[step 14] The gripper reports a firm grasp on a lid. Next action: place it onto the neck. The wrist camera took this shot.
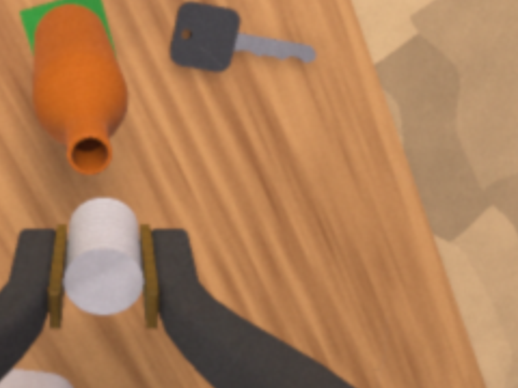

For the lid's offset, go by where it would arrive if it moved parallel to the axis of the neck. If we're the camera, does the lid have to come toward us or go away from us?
toward us
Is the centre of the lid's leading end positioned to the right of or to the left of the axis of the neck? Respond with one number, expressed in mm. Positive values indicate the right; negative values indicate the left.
0.2
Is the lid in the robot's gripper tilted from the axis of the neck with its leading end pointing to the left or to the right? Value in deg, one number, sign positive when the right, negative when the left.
5
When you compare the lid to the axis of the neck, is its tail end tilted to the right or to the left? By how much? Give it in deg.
Left, 5°
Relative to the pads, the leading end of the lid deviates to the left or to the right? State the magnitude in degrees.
0°
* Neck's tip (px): [90, 154]
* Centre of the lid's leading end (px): [103, 228]
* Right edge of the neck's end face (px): [112, 150]
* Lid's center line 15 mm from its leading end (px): [103, 269]
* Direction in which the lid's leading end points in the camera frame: [0.00, -0.45, 0.90]
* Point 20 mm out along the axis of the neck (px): [96, 192]
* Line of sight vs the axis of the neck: 23°
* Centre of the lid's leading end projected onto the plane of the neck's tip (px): [93, 172]
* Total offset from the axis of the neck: 4.7 mm
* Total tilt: 5°
